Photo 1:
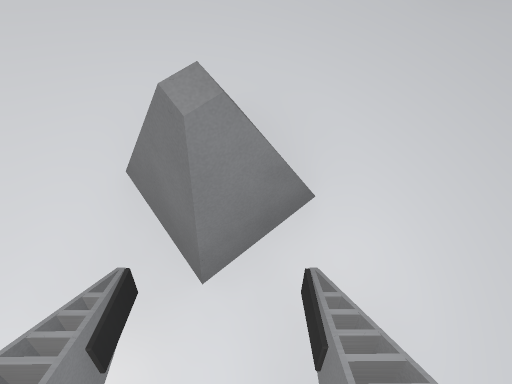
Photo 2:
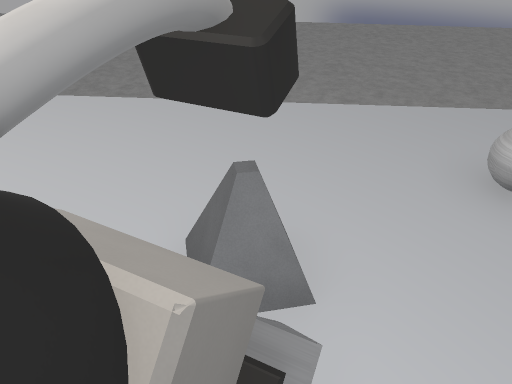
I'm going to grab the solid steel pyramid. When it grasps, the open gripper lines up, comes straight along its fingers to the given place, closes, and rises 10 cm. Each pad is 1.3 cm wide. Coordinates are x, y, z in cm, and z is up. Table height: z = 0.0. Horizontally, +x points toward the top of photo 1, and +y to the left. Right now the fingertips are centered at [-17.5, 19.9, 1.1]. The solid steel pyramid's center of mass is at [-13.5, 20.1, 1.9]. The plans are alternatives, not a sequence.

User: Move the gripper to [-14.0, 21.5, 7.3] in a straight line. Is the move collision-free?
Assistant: Yes.

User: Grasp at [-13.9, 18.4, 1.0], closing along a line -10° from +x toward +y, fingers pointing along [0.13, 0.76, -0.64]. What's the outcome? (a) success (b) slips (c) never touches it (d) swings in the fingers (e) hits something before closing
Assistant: b

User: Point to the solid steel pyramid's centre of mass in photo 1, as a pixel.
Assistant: [215, 167]

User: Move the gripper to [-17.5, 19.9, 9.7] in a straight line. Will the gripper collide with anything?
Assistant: No.

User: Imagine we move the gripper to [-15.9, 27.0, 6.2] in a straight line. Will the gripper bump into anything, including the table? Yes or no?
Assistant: No
